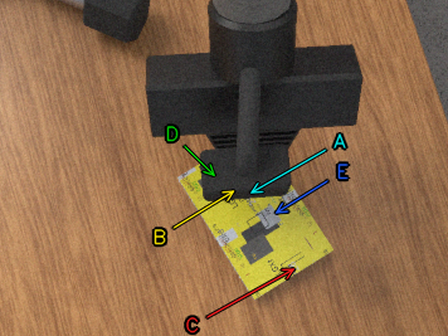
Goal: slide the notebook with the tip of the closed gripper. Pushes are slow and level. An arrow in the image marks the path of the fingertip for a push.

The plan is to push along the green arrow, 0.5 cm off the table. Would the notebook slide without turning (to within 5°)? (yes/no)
yes
